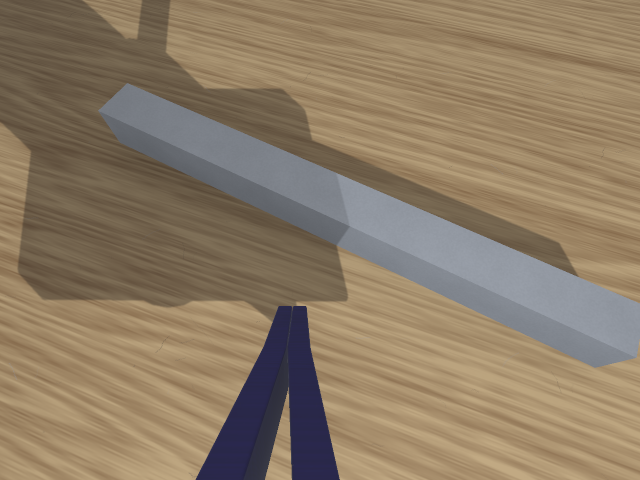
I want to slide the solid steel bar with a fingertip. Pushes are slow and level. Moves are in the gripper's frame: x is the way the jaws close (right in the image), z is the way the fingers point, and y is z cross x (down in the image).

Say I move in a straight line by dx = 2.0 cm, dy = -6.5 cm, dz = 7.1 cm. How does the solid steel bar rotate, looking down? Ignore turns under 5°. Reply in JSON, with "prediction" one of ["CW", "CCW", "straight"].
{"prediction": "CW"}

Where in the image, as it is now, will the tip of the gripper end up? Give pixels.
(344, 120)

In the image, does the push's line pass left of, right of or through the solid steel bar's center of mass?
Left of it

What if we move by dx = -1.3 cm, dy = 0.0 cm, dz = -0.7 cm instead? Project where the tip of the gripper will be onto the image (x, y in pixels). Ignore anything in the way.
(252, 338)

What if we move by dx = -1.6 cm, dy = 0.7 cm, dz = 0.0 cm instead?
(249, 343)

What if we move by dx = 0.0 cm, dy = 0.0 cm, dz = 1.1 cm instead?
(295, 310)

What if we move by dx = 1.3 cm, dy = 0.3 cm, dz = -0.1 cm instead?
(329, 337)

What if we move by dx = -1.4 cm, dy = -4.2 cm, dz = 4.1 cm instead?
(263, 183)
